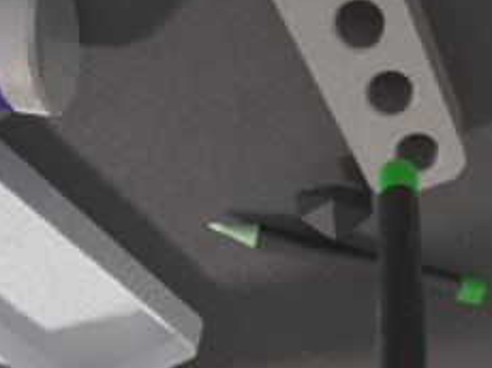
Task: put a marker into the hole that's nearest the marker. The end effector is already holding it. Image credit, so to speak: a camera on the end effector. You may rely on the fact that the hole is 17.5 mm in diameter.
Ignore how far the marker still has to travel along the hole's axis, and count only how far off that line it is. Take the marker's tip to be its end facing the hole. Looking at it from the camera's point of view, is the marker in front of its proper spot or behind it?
front

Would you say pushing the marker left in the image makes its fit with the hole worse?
No

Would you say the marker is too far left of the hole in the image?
No

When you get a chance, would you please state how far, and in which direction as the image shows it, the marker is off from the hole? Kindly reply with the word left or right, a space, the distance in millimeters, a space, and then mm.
right 2.7 mm
